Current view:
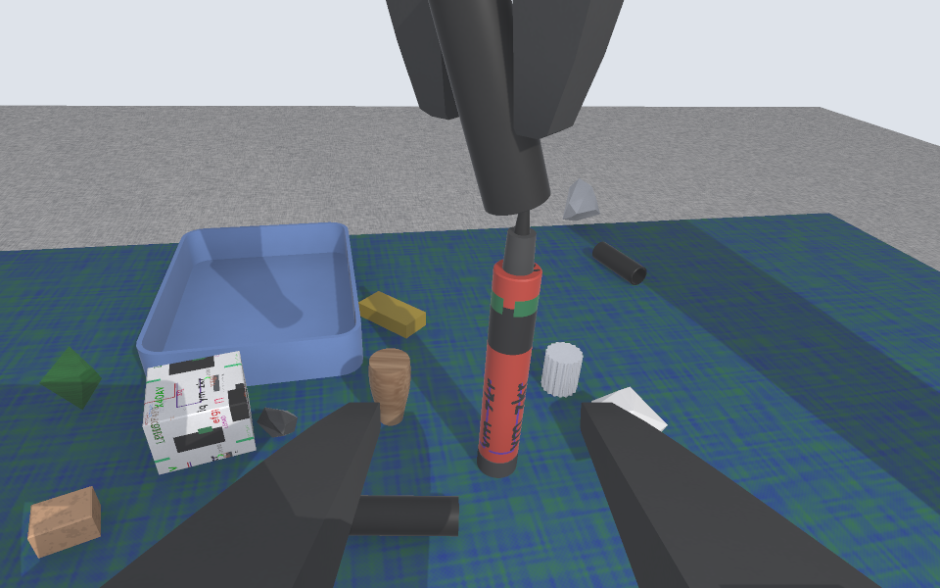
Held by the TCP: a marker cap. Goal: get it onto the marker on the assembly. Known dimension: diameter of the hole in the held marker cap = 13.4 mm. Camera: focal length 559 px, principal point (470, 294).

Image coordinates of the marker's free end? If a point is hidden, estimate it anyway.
(524, 206)

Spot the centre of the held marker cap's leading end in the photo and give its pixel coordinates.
(517, 201)

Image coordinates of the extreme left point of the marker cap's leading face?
(484, 207)

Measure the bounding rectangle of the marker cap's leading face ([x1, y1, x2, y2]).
[484, 187, 551, 216]

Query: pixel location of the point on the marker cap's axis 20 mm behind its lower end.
(496, 114)

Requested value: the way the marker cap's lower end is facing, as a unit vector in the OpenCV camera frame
[0.26, 0.84, 0.48]

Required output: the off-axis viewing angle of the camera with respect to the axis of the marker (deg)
68

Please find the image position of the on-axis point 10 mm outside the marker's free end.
(527, 179)

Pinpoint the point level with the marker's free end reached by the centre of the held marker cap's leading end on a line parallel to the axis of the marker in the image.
(506, 305)

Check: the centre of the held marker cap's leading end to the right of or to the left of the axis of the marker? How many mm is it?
2 mm left

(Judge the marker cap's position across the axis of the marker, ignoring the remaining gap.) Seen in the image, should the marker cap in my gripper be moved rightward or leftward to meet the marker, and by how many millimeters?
Rightward, 2 mm

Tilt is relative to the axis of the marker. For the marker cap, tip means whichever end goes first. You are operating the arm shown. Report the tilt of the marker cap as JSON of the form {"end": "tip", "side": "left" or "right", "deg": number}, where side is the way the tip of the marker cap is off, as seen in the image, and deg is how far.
{"end": "tip", "side": "right", "deg": 18}

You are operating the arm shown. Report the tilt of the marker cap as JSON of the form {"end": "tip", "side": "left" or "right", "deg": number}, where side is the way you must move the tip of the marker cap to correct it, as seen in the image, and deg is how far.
{"end": "tip", "side": "left", "deg": 18}

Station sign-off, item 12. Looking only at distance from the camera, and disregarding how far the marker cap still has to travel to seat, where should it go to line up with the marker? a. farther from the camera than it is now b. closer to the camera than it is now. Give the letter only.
a

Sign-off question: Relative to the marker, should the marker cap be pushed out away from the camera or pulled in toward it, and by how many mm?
Out away from the camera, 67 mm

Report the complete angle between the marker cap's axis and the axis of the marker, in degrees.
18
